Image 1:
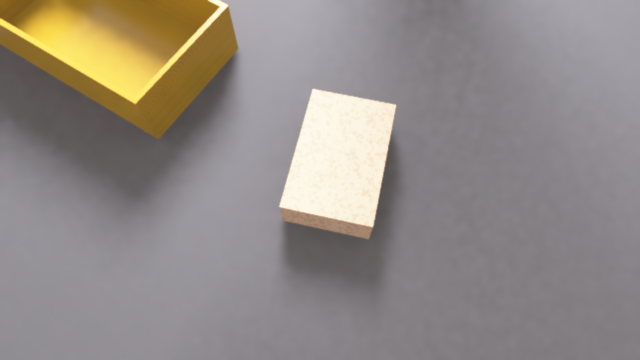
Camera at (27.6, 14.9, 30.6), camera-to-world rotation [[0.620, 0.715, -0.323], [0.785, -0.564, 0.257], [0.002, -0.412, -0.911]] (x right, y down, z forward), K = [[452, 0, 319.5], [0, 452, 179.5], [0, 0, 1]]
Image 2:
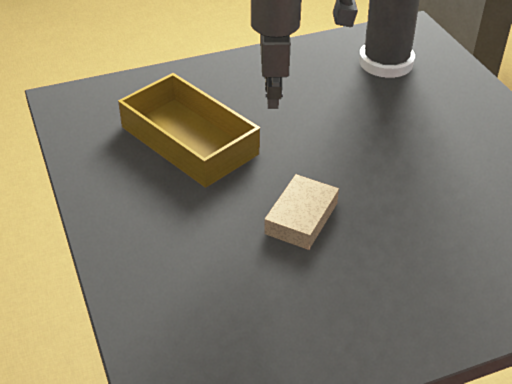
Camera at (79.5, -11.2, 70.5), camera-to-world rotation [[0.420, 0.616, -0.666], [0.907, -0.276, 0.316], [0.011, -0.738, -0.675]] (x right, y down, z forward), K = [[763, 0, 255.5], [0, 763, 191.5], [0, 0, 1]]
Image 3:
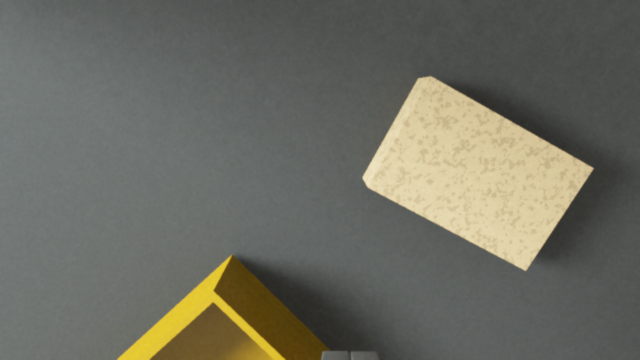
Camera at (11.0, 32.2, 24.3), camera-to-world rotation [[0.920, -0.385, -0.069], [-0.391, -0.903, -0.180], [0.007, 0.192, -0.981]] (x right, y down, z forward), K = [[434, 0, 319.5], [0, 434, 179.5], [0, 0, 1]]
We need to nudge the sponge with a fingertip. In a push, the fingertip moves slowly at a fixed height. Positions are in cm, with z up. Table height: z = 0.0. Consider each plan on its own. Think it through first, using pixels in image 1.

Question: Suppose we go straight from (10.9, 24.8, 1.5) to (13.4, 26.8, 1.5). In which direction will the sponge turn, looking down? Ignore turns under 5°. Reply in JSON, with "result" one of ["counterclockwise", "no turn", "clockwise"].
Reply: Center of mass: (339, 161)
Path: (286, 107) to (327, 115)
Looking along the push, its line passes 3.6 cm left of the center of mass.
Pushing on the left turns it clockwise.
Answer: {"result": "clockwise"}

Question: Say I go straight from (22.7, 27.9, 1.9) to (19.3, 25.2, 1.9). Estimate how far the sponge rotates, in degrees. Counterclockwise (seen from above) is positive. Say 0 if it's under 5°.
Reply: Center of mass: (339, 161)
Path: (423, 193) to (361, 180)
Looking along the push, its line passes 1.4 cm left of the center of mass.
Pushing on the left turns it clockwise.
Answer: -11

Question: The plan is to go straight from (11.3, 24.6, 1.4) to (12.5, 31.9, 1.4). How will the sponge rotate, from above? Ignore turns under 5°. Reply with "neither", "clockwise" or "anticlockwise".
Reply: Center of mass: (339, 161)
Path: (286, 112) to (370, 74)
Looking along the push, its line passes 5.6 cm left of the center of mass.
Pushing on the left turns it clockwise.
Answer: clockwise

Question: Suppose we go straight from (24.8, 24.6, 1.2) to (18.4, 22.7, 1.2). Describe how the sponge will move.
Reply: Center of mass: (339, 161)
Path: (407, 249) to (325, 196)
Looking along the push, its line passes 2.8 cm left of the center of mass.
Pushing on the left turns it clockwise.
Answer: It slides, and turns clockwise by about 35° (seen from above).
